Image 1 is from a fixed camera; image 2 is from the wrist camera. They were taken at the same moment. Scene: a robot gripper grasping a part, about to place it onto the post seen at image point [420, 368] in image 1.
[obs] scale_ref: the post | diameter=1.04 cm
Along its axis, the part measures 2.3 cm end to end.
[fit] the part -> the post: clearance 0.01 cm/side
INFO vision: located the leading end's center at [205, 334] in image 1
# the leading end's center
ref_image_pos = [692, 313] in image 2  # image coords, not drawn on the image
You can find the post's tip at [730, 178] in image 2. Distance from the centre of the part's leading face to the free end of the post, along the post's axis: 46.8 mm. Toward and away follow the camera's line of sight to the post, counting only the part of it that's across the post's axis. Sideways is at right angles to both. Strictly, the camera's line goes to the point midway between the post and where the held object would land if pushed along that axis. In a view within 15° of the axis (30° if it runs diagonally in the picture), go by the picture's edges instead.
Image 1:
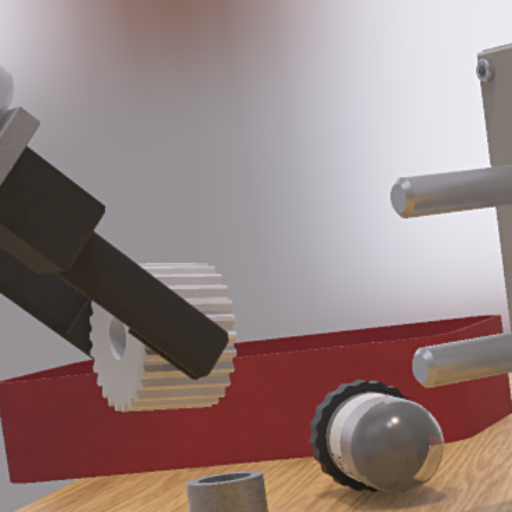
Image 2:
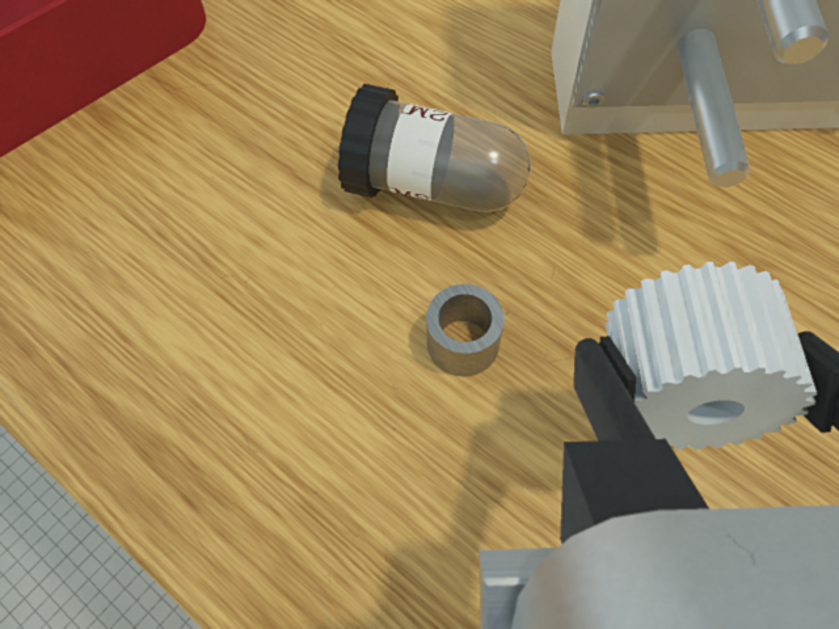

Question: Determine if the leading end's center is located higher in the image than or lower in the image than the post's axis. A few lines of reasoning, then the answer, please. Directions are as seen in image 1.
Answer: Leading end at [205, 334], post at [420, 368]
Gap along the axis ≈ 46.8 mm
Pushed straight on, it lands at [364, 309]
Its miss has a component of 67.3 px up in the image
Scale that way ≈ 3.89 px/mm
Offset = 67.3 / 3.89 = 17.3 mm
=> Higher

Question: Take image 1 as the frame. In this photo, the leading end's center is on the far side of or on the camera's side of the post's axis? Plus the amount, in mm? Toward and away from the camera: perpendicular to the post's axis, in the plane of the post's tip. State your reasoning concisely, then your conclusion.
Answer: Image 1: leading end at [205, 334], post at [420, 368]
Image 2: leading end at [692, 313], post at [730, 178]
Let g be the gap along the axis, d the offset away from image 1's camera, and s the offset downward in image 1
s ≈ -17.3 mm
In image 1 it looks 51.1 mm out along the axis: 0.85 g + 0.53 d + 0.01 s = 51.1
In image 2 it looks -13.7 mm across the axis (right is positive): -0.92 d - 0.38 s = -13.7
Solving: g = 46.6 mm, d = 22.0 mm
=> Far side, 22.0 mm
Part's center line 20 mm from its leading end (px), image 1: [129, 337]
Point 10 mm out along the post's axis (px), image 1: [386, 374]
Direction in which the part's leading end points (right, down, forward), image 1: [0.84, -0.05, 0.54]
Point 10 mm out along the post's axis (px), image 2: [738, 210]
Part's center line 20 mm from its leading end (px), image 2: [712, 397]
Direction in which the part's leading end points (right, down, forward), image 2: [0.00, -0.83, 0.55]
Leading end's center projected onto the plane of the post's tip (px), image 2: [656, 140]

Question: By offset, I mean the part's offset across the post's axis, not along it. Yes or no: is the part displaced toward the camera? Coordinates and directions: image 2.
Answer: Yes

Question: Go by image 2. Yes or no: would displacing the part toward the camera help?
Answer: No
